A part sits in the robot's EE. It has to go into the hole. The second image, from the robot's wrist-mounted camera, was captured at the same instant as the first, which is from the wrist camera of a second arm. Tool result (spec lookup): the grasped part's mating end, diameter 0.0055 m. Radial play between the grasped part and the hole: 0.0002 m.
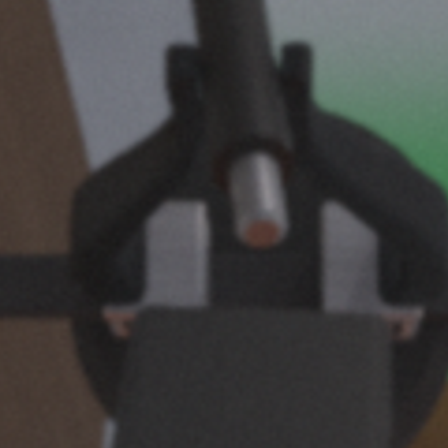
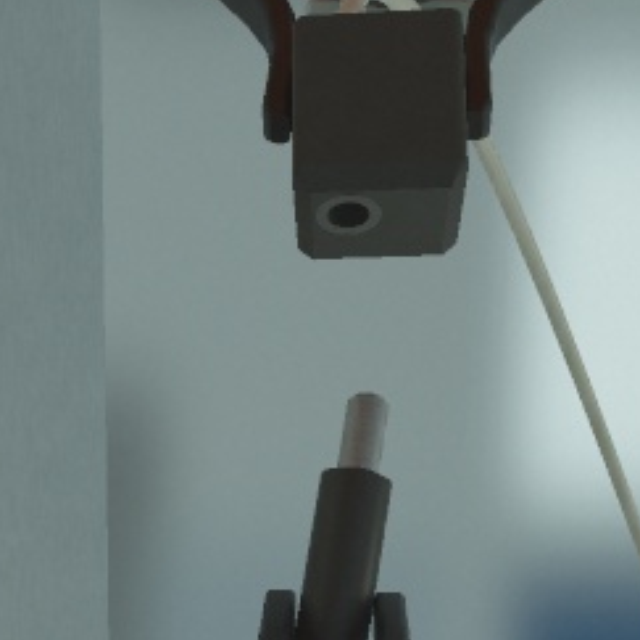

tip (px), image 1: (262, 233)
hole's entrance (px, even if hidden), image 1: (219, 396)
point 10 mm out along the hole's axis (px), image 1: (227, 330)
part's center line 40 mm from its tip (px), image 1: (230, 18)
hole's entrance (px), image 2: (348, 215)
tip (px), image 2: (369, 397)
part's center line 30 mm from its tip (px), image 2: (333, 623)
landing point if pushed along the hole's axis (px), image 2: (367, 211)
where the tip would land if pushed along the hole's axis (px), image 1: (245, 402)
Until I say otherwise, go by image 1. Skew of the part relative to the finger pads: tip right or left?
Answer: right
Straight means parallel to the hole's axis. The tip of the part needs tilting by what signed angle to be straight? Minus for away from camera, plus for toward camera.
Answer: +4°
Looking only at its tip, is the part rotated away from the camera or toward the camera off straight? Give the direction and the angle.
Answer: Away from the camera, 4°
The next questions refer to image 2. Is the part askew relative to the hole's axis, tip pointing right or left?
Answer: right
